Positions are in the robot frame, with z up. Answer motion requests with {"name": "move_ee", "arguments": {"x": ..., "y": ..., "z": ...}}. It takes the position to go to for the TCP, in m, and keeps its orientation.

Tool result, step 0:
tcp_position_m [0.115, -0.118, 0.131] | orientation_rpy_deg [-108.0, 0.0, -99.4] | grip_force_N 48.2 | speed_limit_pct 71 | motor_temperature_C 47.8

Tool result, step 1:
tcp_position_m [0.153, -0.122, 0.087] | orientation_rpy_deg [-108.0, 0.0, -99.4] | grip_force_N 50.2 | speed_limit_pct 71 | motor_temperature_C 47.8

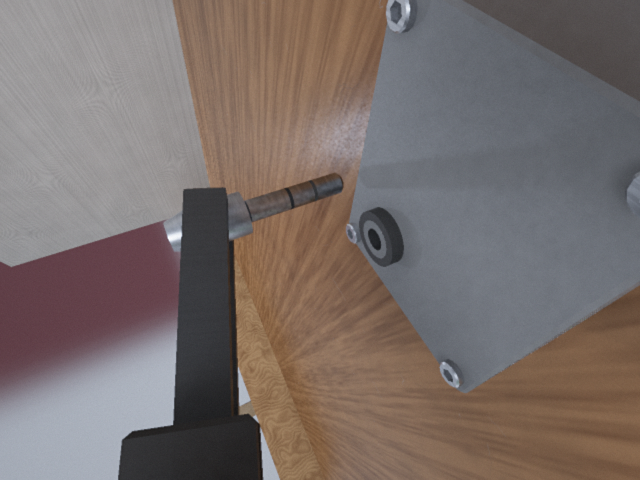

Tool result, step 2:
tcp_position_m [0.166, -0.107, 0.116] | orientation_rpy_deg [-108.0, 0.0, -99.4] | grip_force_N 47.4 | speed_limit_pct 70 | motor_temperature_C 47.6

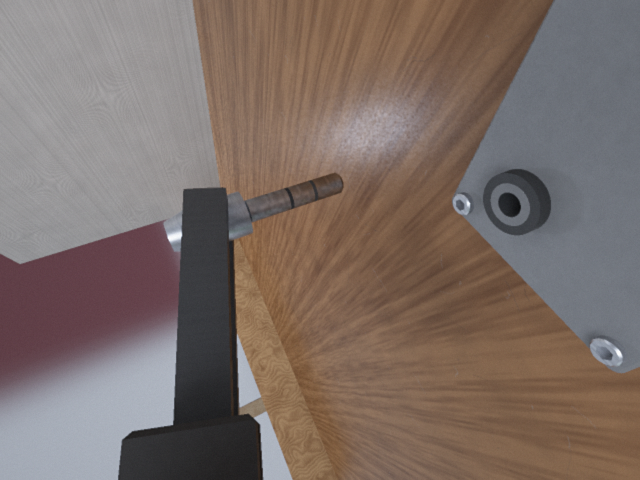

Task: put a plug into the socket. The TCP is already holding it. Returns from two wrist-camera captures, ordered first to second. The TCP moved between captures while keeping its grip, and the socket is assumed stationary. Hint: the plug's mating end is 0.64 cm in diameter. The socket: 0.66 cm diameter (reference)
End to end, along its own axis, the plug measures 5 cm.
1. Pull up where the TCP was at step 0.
[0.115, -0.118, 0.131]
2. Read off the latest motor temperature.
47.6 C
